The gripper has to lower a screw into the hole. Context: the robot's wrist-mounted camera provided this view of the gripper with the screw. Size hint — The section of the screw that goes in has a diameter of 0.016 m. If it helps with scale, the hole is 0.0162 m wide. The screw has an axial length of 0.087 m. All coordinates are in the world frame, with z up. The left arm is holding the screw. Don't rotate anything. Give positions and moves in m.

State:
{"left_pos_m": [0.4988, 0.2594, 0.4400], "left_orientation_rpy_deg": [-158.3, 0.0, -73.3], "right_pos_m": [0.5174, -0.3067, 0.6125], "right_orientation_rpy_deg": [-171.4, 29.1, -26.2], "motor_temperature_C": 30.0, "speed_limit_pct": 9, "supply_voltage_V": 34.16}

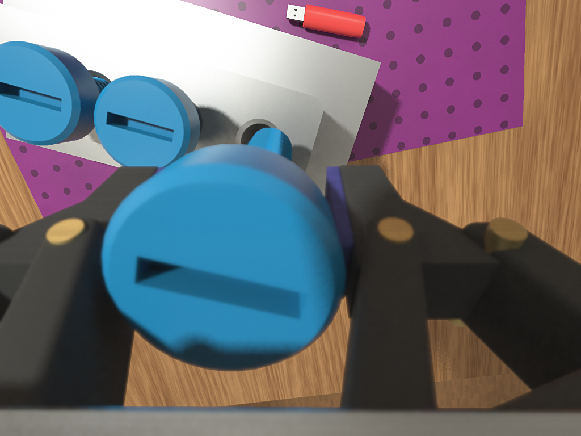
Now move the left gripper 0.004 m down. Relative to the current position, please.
[0.0000, 0.0000, -0.0040]
